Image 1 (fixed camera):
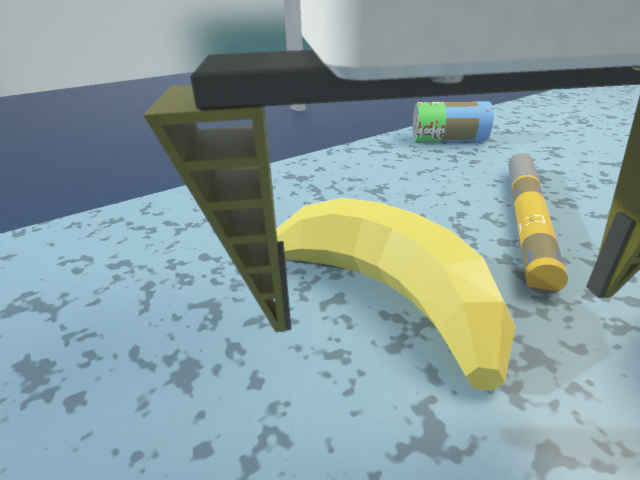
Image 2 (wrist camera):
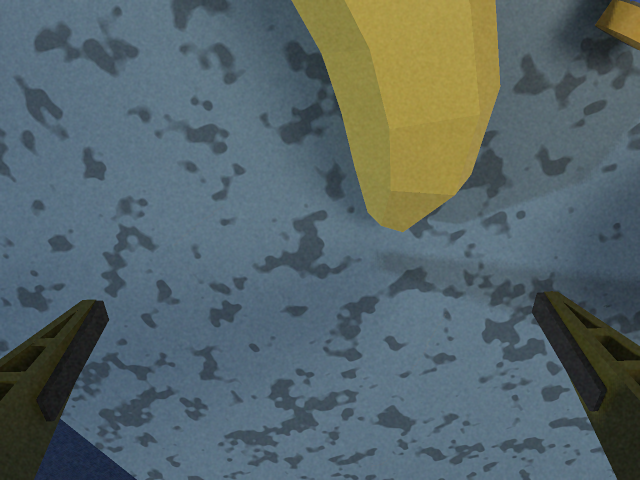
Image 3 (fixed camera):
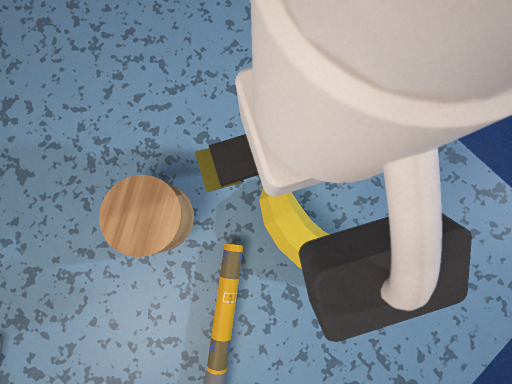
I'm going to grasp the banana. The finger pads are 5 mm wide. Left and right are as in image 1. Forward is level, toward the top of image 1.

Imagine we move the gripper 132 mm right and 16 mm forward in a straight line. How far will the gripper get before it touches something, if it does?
About 45 mm
